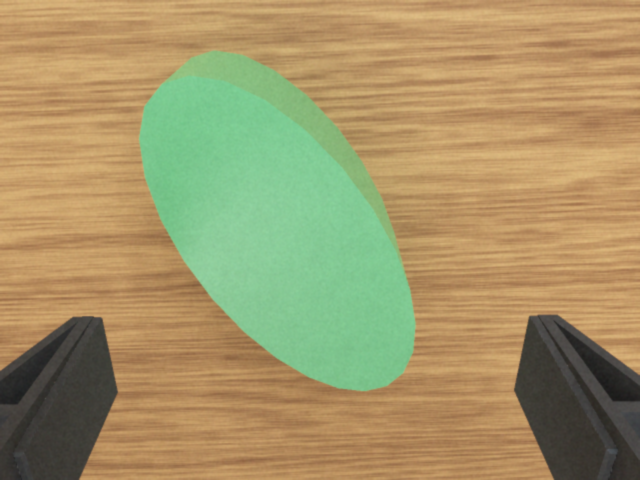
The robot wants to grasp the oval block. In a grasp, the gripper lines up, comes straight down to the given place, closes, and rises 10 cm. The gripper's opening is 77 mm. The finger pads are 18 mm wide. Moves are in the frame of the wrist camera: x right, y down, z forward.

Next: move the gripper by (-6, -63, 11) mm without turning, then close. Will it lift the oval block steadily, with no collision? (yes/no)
no

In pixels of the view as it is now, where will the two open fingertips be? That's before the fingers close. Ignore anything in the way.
(104, 39) and (475, 39)

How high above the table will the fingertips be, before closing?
16 mm
